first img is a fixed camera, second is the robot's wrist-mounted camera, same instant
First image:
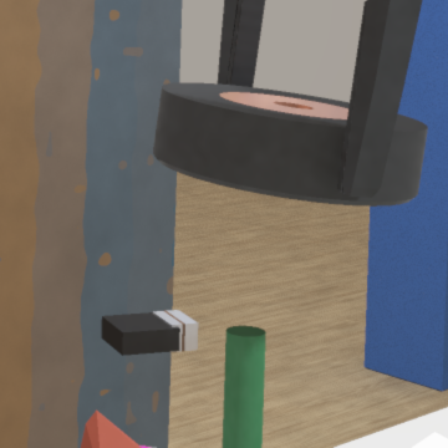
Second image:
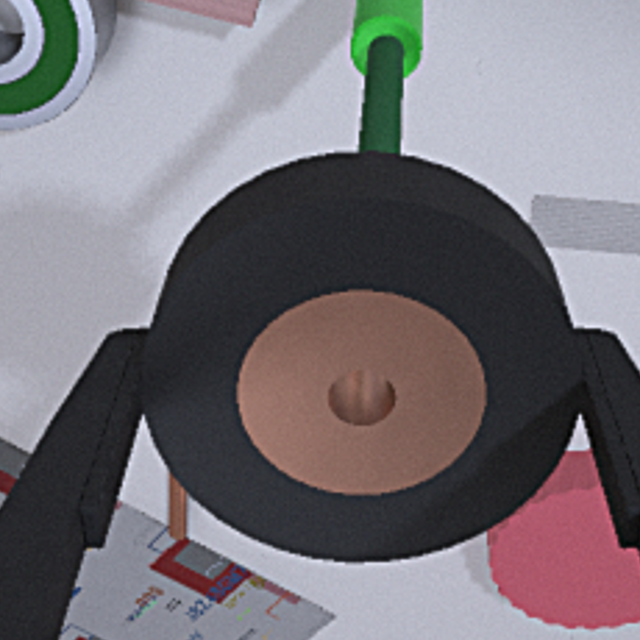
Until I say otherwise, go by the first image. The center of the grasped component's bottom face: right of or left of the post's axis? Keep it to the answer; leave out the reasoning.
Right
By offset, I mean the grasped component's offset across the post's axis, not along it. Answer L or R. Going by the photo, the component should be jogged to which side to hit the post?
L
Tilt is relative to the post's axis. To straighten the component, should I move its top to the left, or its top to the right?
Top to the left
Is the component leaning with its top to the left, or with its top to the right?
Top to the right
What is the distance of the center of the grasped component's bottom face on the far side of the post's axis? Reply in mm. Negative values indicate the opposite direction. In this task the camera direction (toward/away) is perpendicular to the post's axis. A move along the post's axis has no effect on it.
2.5
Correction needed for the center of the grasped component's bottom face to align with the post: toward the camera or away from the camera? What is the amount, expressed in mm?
Toward, 2.5 mm
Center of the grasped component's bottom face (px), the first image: [283, 175]
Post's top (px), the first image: [245, 331]
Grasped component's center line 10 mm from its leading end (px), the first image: [292, 108]
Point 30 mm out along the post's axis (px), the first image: [252, 126]
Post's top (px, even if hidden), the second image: [372, 251]
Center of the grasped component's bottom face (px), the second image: [361, 334]
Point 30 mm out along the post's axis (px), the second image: [360, 427]
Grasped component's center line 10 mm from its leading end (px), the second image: [361, 395]
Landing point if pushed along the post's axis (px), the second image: [370, 212]
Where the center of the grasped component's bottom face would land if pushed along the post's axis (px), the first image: [277, 328]
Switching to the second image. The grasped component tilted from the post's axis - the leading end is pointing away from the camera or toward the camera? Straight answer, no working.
Away
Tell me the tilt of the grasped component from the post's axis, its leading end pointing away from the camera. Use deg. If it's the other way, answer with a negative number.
6
